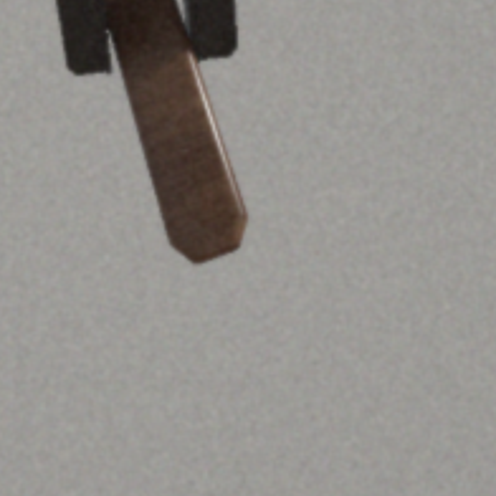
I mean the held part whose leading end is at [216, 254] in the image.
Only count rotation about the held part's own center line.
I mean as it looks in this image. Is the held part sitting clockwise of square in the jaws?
no
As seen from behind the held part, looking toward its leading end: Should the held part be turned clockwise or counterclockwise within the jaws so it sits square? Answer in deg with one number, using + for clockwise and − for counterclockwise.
-16.6
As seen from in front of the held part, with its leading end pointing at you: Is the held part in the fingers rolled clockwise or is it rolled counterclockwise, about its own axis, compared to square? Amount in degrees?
counterclockwise, 16.6°
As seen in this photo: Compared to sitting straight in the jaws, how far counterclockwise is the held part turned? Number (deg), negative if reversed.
16.6
